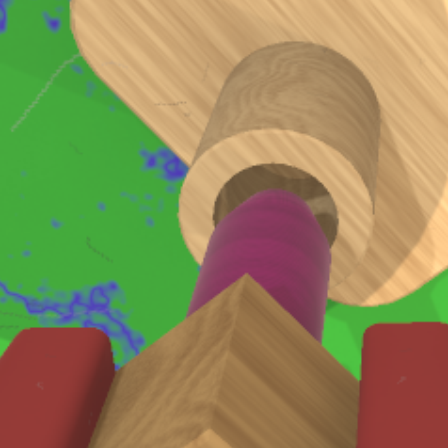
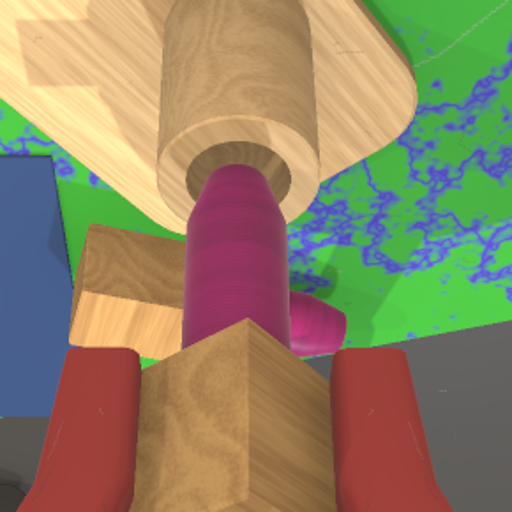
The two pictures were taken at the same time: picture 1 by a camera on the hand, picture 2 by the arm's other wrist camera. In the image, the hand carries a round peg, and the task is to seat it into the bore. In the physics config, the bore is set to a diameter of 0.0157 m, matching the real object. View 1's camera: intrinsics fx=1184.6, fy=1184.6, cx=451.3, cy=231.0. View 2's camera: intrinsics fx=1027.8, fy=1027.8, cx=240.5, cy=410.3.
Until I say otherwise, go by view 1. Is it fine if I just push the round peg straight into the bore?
Yes. It's lined up and straight, so slide it straight in.
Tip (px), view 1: (276, 222)
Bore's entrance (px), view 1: (275, 220)
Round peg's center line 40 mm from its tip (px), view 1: (235, 418)
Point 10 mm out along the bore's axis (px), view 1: (266, 258)
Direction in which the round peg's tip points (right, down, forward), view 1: [-0.03, -0.47, 0.88]
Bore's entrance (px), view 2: (238, 181)
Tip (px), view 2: (236, 187)
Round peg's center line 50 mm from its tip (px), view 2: (235, 482)
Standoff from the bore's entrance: 1.1 mm
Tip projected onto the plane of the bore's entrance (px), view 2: (236, 182)
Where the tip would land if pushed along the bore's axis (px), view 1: (277, 218)
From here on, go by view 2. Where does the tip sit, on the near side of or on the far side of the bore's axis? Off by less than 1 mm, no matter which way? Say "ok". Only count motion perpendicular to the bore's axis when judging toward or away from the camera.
ok
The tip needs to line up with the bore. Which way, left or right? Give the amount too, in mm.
Right, 0.2 mm
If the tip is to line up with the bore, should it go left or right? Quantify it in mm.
Right, 0.2 mm
